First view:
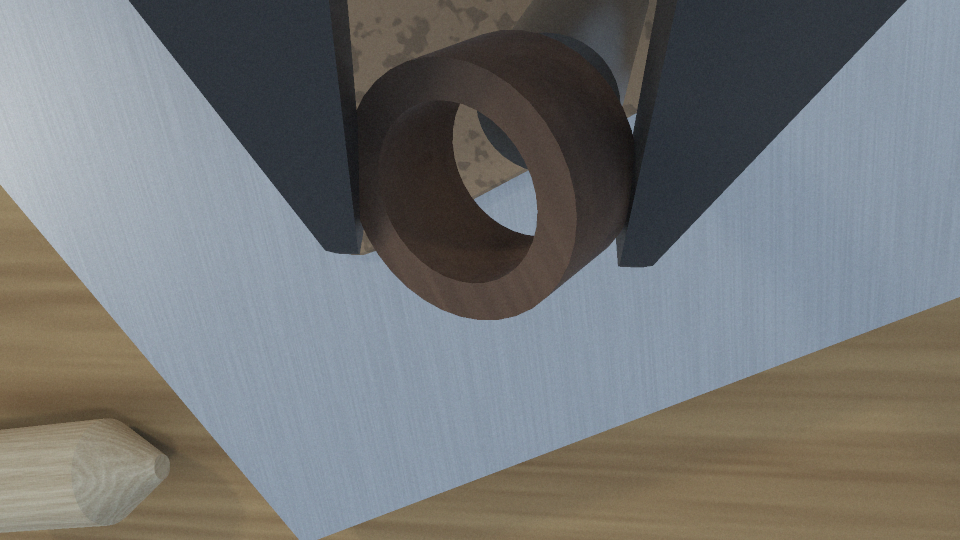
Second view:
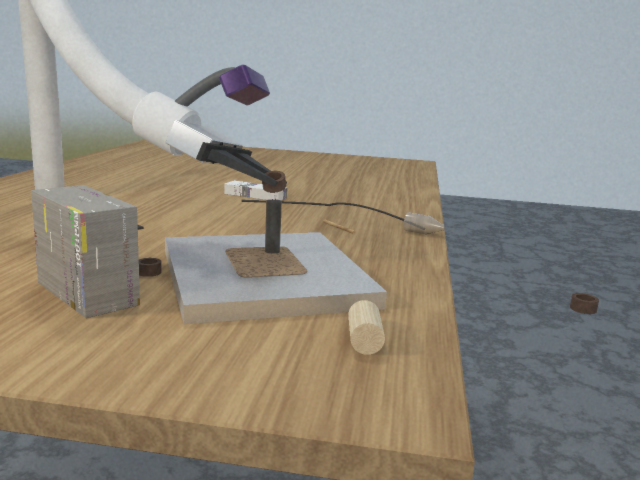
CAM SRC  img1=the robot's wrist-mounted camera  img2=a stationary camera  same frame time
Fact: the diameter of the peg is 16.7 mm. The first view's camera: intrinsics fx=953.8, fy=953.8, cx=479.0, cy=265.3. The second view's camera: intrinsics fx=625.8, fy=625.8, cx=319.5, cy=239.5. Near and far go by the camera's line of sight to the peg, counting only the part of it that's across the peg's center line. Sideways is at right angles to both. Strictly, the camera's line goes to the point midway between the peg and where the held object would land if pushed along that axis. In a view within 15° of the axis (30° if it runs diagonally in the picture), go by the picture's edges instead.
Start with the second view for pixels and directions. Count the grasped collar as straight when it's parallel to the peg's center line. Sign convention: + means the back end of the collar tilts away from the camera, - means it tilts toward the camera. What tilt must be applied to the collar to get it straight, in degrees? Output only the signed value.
+19.2
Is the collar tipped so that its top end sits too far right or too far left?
left
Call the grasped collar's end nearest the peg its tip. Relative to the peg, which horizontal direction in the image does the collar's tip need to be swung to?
Left
